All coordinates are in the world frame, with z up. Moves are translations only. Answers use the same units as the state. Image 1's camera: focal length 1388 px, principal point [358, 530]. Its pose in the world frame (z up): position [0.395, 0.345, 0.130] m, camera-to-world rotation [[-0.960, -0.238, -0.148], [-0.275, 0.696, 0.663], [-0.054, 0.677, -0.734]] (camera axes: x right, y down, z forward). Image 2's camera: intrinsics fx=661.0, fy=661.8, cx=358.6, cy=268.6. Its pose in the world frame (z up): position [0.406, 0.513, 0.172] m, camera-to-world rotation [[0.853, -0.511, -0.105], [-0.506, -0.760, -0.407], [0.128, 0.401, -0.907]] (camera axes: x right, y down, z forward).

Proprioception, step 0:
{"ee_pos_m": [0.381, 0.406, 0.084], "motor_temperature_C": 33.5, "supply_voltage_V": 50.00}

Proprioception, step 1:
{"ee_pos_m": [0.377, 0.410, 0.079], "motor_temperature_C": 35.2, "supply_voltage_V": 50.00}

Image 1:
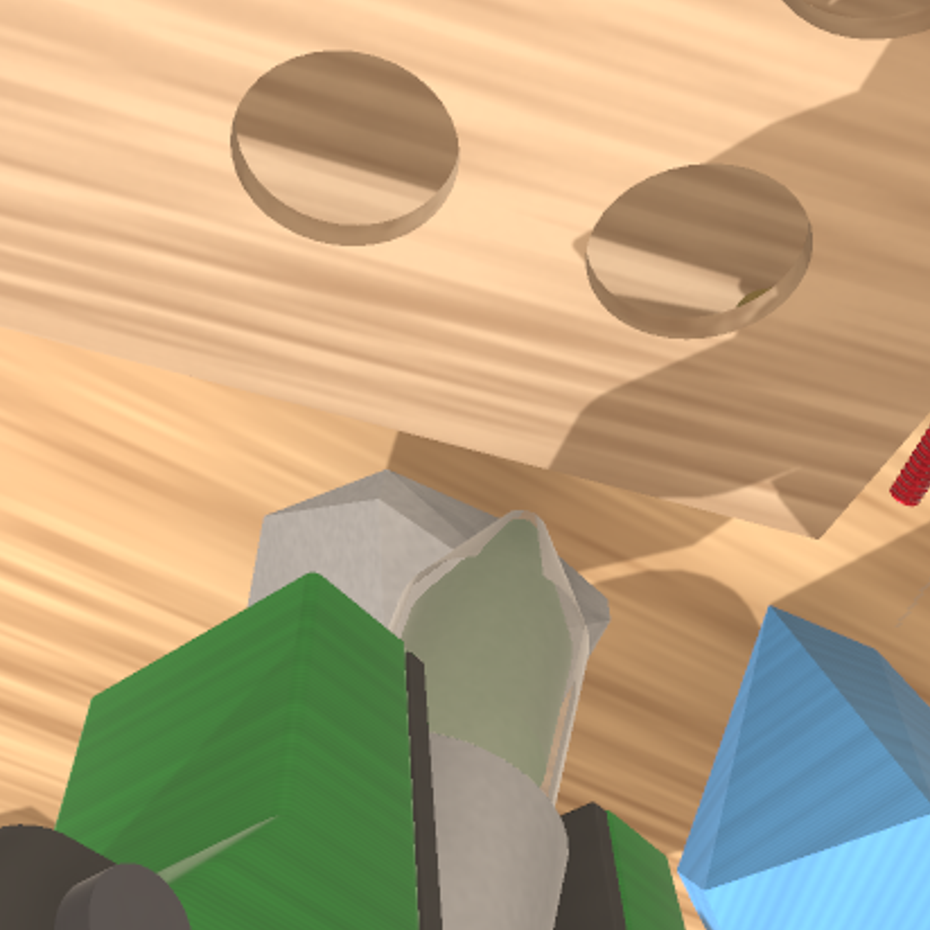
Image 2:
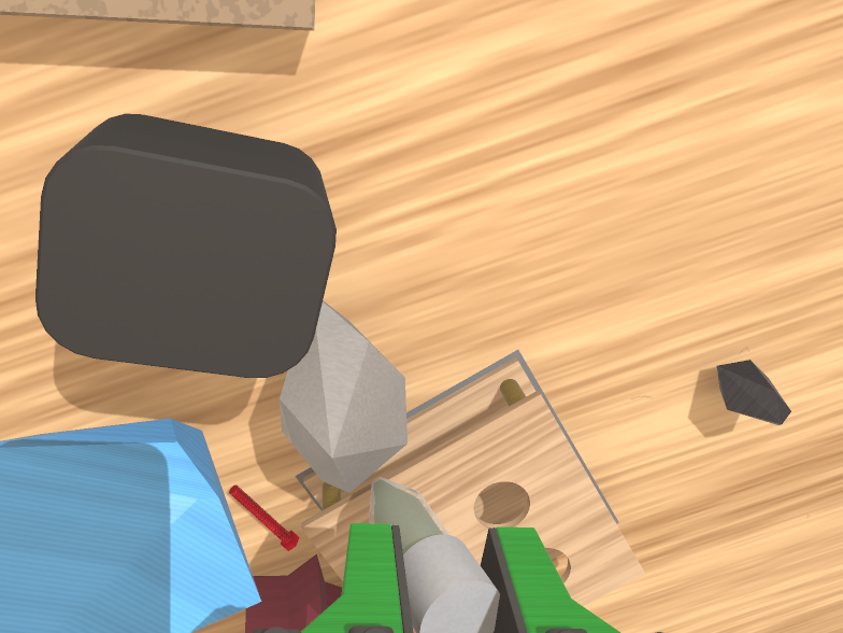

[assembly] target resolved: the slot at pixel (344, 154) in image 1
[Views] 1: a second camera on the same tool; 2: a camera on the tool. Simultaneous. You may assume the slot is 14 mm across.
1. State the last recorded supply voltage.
50.00 V
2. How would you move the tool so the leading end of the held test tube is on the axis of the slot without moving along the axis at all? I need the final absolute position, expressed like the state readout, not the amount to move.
[0.398, 0.385, 0.082]
